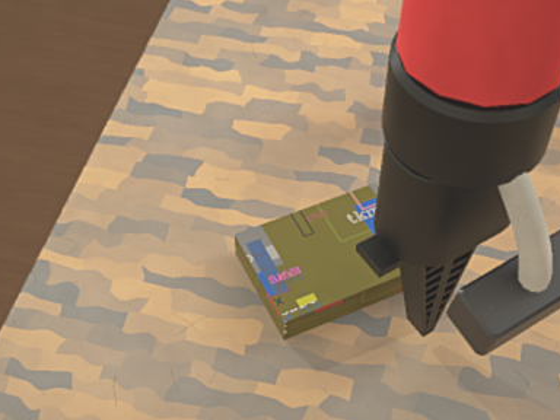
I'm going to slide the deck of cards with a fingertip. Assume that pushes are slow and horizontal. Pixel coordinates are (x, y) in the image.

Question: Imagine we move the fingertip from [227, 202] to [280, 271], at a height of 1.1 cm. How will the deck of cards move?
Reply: It slides, and turns counterclockwise by about 30° (seen from above).
